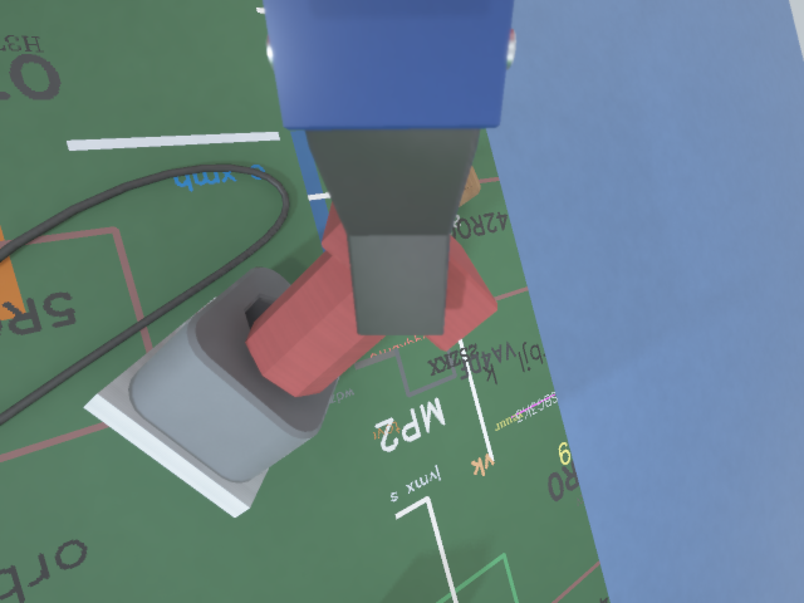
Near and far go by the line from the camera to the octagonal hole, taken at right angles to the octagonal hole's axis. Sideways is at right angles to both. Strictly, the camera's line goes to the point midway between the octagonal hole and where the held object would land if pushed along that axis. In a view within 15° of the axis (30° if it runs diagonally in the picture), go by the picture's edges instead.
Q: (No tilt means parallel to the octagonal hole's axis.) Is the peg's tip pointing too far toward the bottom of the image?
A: Yes
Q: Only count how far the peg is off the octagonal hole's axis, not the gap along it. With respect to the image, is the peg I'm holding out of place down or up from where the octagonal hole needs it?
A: down
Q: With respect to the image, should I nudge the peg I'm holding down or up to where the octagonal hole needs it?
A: up
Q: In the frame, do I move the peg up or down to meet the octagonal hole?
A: up
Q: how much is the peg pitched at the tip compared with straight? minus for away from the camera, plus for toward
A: +4°
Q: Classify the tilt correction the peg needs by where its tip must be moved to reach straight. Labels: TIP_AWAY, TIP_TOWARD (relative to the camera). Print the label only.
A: TIP_AWAY
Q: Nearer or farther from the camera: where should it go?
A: farther
